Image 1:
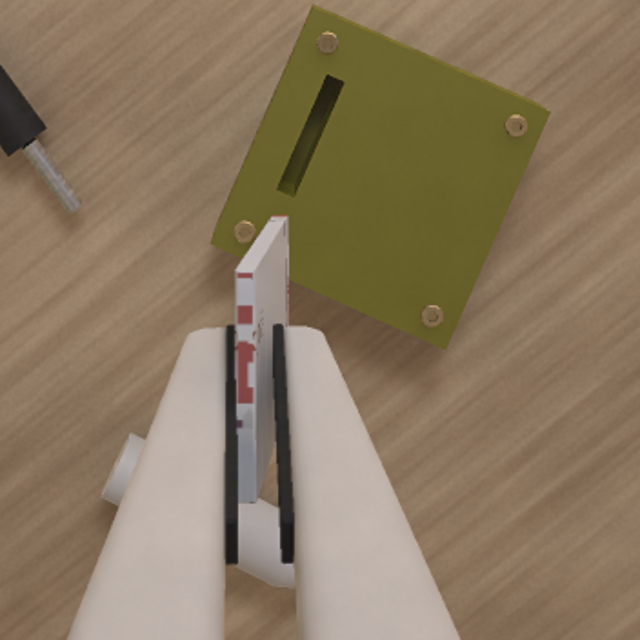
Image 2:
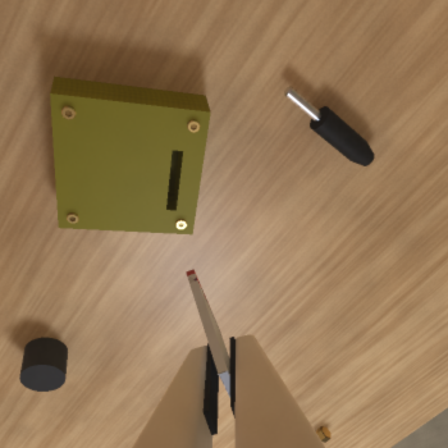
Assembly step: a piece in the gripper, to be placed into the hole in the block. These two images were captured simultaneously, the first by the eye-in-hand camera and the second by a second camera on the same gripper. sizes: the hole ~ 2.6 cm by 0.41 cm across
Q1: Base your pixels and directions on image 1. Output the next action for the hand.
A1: Tilt the piece's back end 6° right and 3° down in the image, pivoting on its leading end. Twist it 24° clockwise, as seen from its back end. Move the piece 4.7 mm right and 9.5 mm up in the image. Then push it straight in.
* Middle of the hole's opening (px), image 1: (310, 135)
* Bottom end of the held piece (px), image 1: (281, 305)
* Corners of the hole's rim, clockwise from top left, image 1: (326, 74), (345, 82), (294, 197), (276, 189)
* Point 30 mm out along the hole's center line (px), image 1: (312, 164)
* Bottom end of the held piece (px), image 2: (203, 300)
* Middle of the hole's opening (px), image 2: (174, 181)
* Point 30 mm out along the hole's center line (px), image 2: (181, 227)
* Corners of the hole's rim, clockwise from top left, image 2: (172, 150), (183, 151), (176, 210), (166, 209)
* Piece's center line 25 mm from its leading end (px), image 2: (228, 375)
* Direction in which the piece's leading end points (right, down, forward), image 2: [-0.30, -0.68, 0.66]
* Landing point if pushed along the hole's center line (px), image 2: (178, 156)
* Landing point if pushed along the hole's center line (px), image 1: (287, 182)
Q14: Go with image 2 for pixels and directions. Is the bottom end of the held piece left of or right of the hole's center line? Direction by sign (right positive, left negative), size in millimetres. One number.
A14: 3.0
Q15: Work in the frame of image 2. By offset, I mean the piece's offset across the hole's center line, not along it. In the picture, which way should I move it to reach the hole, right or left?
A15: left
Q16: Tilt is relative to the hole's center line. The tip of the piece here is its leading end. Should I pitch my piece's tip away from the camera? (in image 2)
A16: Yes.
